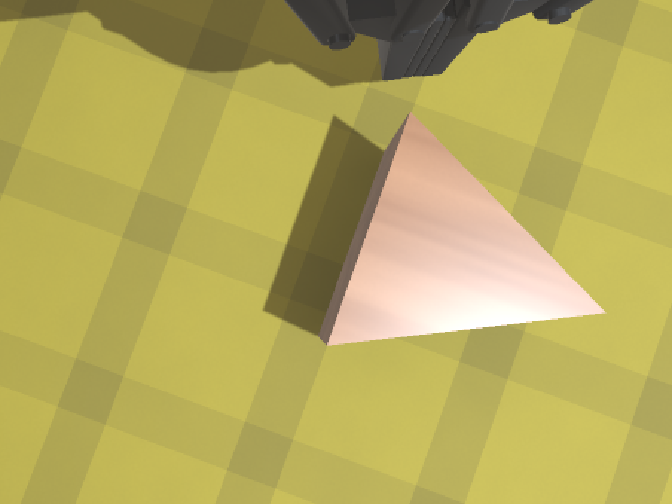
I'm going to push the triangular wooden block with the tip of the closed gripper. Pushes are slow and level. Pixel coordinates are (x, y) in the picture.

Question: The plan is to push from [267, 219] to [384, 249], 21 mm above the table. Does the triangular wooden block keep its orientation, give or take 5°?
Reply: Yes.
